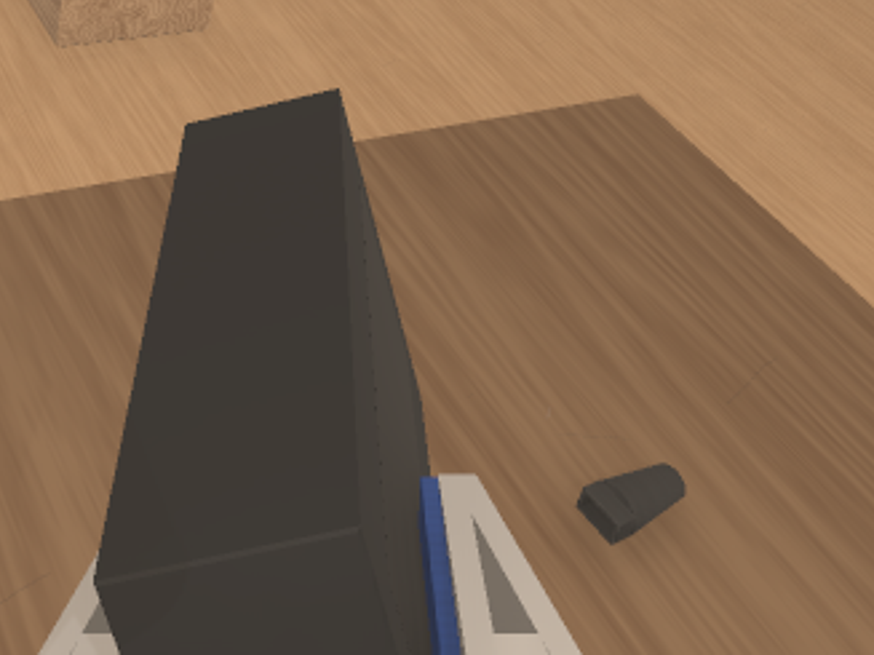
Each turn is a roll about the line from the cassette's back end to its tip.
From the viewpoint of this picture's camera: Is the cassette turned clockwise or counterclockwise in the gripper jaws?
counterclockwise
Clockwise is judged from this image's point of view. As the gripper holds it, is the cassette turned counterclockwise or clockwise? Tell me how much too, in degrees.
counterclockwise, 14 degrees
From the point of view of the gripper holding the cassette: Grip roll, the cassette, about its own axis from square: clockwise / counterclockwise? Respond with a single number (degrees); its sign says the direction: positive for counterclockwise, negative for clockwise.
14
